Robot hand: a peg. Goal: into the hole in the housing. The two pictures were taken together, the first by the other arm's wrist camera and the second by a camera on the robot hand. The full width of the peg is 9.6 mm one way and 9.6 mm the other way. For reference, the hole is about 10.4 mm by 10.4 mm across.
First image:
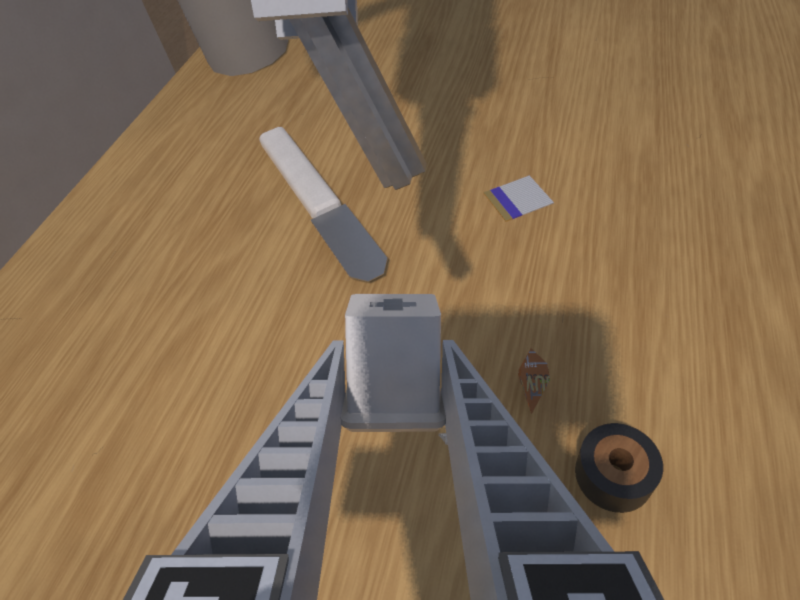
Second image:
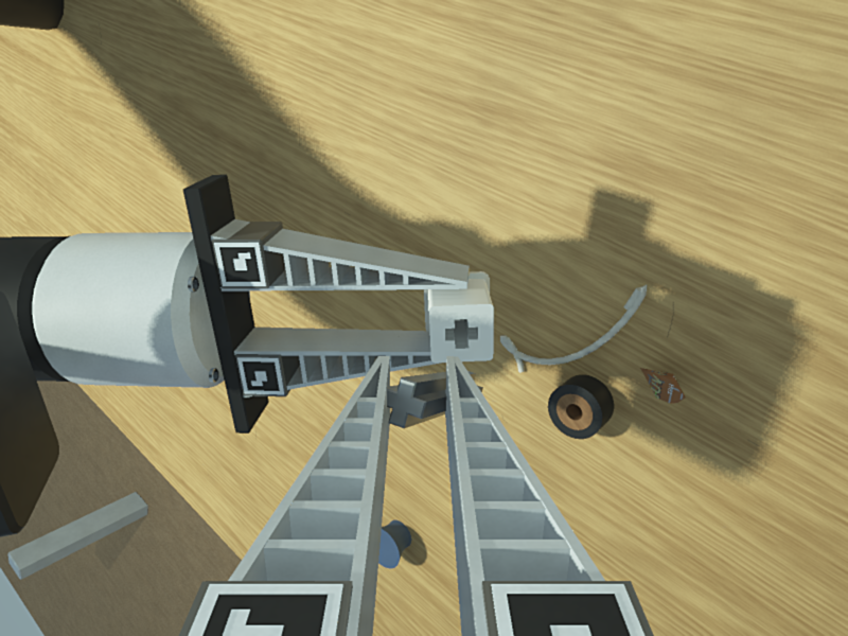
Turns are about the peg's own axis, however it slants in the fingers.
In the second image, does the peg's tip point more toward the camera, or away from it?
away
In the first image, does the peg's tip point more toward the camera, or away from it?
away
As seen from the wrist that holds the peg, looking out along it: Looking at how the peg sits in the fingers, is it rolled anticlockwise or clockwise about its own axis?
clockwise
